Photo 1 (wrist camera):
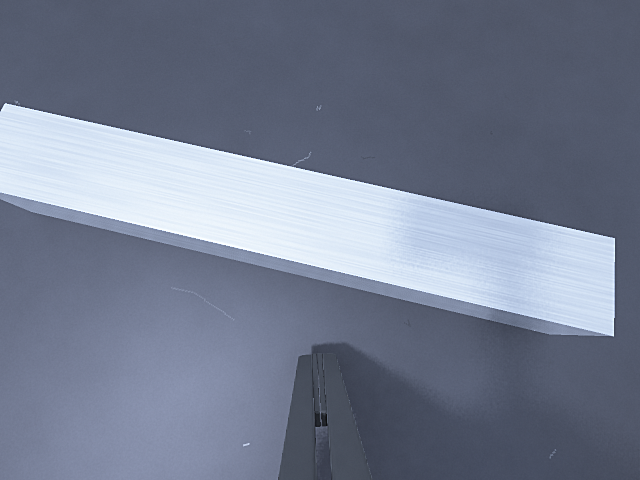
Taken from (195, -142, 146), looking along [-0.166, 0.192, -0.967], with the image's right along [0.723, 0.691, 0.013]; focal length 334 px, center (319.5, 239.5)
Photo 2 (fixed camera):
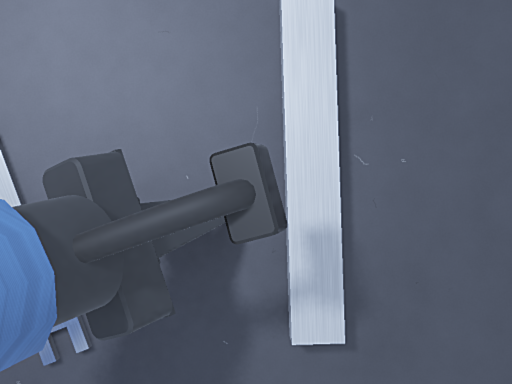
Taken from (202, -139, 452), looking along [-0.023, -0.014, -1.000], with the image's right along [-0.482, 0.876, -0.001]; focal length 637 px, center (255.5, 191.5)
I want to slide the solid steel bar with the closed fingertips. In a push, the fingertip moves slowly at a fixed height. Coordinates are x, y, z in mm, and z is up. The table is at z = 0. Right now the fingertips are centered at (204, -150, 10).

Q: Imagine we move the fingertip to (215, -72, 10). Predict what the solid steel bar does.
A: It slides, and turns counterclockwise by about 15° (seen from above).

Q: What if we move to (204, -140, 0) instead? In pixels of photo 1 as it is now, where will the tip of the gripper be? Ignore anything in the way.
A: (334, 337)

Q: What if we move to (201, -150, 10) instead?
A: (312, 353)
